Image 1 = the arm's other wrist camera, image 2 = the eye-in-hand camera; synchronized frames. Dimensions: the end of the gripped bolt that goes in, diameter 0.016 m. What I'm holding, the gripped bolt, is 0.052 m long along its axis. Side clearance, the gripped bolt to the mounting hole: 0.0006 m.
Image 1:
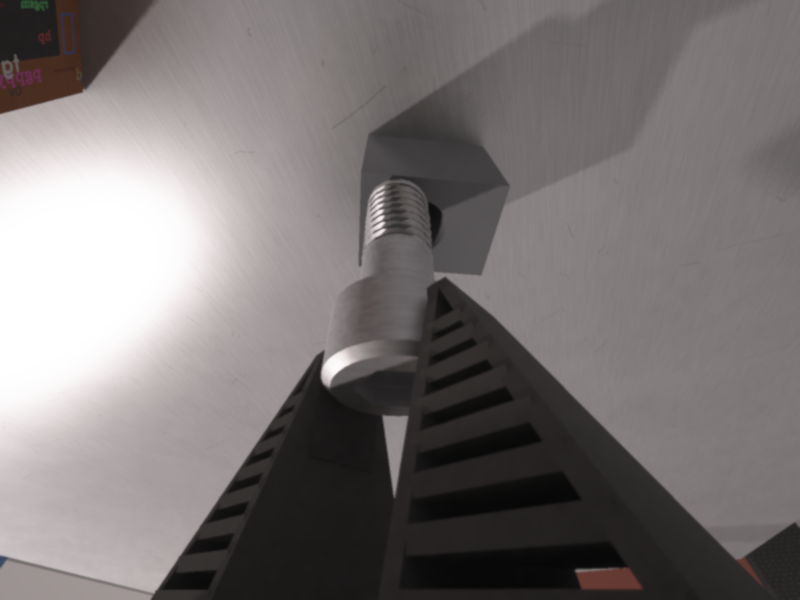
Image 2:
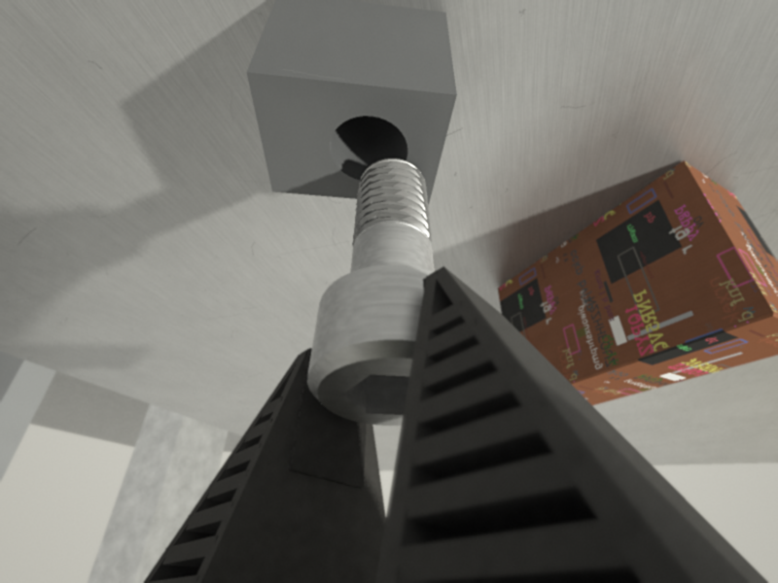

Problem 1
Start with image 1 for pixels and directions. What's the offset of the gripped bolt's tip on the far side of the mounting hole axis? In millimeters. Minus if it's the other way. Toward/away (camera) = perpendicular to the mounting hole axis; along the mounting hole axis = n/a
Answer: -8
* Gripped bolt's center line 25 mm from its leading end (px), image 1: [397, 272]
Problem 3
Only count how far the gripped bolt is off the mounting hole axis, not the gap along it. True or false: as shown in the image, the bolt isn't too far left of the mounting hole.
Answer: False
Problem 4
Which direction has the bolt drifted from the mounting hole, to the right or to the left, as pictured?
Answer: It has drifted to the left.
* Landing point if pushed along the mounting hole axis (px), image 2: [392, 180]
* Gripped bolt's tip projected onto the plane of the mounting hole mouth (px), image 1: [397, 201]
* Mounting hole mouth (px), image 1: [415, 228]
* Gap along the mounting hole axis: 2 mm
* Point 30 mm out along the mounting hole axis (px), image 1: [423, 296]
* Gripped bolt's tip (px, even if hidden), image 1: [397, 205]
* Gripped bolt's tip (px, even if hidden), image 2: [392, 187]
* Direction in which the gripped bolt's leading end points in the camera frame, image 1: [0.00, -0.76, 0.66]
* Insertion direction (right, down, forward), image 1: [-0.02, -0.65, 0.76]
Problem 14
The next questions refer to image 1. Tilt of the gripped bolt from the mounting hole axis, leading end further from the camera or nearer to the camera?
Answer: Nearer
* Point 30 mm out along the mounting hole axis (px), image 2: [361, 261]
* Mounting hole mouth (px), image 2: [368, 151]
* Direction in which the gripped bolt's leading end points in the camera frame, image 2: [0.00, -0.76, 0.66]
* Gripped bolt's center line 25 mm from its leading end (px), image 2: [392, 263]
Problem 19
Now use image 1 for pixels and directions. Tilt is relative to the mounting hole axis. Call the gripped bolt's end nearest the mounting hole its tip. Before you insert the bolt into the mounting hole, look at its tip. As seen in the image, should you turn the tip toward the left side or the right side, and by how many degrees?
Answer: The left side, 2 degrees
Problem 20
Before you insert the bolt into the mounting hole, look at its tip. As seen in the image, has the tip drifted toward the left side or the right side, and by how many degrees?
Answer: The right side, 2 degrees
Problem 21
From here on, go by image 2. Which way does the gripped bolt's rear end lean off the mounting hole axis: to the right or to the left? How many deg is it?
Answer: 0°
